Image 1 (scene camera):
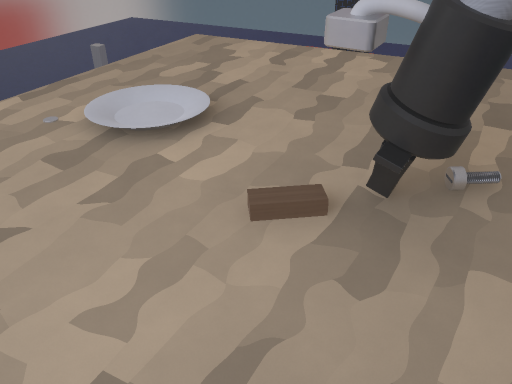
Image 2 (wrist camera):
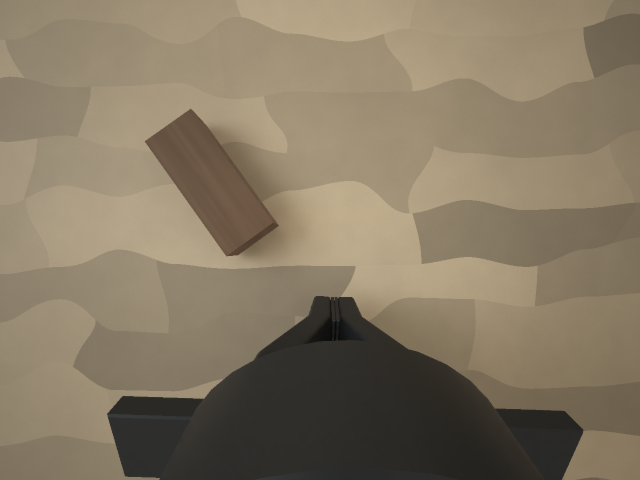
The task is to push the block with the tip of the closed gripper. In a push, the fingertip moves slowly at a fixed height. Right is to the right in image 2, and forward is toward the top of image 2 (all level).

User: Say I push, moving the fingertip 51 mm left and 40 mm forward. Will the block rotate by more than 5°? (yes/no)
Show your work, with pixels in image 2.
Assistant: The push goes from (333, 317) to (230, 237).
In image 2, it goes mostly left.
The center of mass is at (215, 186).
The push's line passes below the center of mass.
Pushing left, below the center of mass, turns it clockwise.
Answer: yes

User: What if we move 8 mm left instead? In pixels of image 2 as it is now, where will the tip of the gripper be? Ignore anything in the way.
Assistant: (317, 317)
